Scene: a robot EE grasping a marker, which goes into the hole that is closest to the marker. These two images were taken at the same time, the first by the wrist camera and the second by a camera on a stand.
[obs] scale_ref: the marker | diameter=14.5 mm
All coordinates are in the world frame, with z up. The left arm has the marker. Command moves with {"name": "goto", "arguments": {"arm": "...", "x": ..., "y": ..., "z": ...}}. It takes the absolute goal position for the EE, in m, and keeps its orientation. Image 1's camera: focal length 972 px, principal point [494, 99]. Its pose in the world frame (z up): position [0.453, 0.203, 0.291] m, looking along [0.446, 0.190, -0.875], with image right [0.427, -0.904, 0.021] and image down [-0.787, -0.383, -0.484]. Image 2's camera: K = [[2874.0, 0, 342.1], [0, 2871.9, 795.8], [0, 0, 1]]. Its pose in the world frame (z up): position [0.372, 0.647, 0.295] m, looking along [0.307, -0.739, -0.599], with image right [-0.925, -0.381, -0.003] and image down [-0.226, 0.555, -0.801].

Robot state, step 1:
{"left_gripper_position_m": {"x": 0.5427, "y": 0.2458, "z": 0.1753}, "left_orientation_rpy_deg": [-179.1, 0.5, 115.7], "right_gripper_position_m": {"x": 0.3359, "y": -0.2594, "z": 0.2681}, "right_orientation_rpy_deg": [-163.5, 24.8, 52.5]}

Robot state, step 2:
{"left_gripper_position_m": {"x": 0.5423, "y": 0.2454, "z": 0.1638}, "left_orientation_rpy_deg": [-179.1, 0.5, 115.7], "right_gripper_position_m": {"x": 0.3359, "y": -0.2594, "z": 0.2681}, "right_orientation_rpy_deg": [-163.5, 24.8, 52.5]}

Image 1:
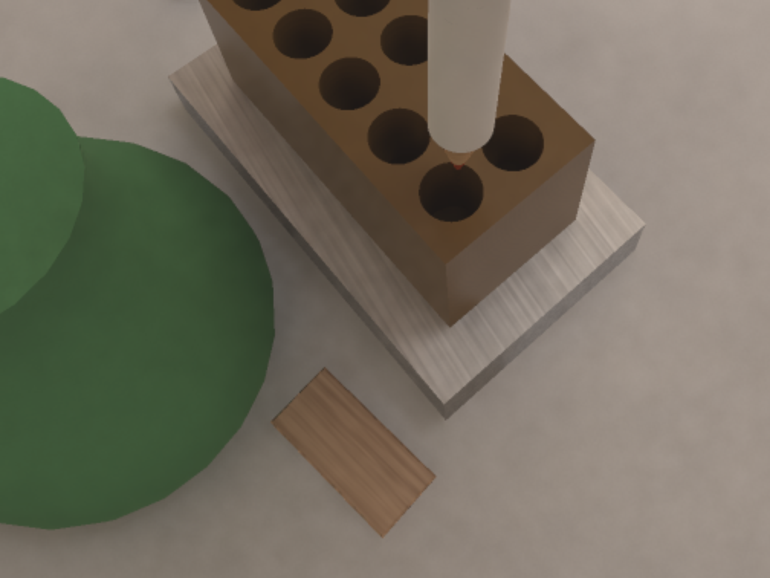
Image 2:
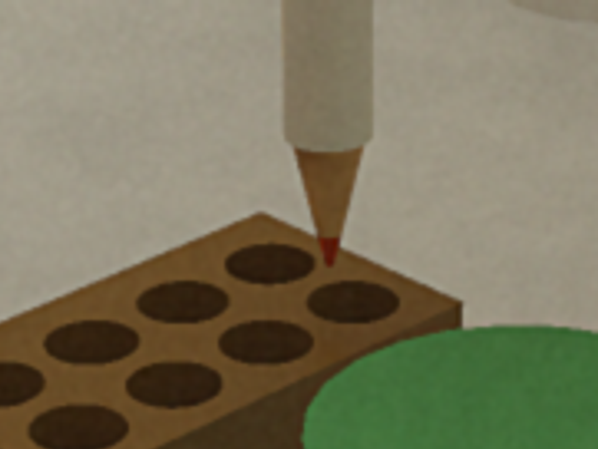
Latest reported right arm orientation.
[-163.5, 24.8, 52.5]

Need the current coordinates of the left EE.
{"x": 0.5423, "y": 0.2454, "z": 0.1638}
